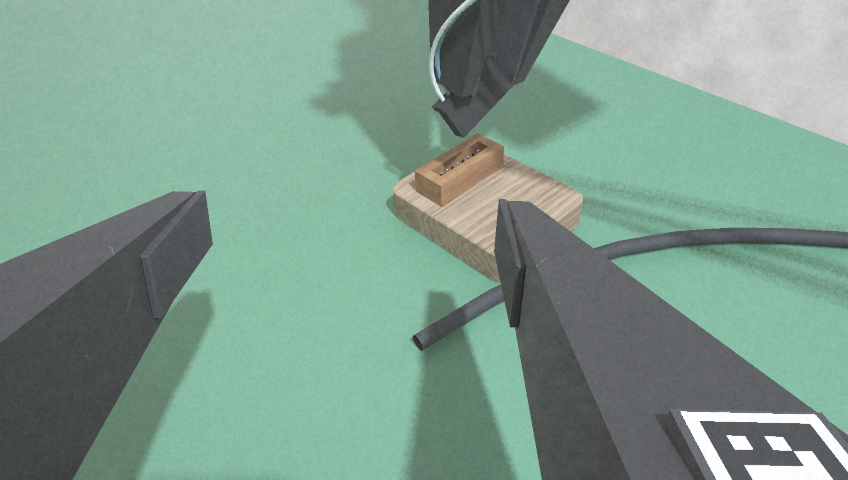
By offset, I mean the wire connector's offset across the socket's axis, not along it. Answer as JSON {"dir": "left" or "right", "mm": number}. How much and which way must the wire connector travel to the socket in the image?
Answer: {"dir": "left", "mm": 9.2}

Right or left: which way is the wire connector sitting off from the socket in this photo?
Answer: right

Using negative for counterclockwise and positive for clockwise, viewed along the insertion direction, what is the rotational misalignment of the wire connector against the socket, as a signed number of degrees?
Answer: +7°

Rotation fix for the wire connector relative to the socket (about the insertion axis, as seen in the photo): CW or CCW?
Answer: CCW

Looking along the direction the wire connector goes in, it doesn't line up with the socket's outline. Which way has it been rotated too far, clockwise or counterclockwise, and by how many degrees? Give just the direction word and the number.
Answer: clockwise 7

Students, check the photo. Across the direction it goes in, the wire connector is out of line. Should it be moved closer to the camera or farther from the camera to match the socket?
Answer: Farther

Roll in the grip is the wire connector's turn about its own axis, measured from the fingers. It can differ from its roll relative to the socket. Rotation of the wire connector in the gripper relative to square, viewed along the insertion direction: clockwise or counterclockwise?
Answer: Clockwise

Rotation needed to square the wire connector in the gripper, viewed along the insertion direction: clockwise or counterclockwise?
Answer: Counterclockwise

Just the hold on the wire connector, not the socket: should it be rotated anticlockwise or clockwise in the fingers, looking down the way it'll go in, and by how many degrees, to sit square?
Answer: Anticlockwise, 20°

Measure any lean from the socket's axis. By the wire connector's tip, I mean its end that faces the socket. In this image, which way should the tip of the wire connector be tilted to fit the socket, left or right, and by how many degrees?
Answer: Left, 31 degrees
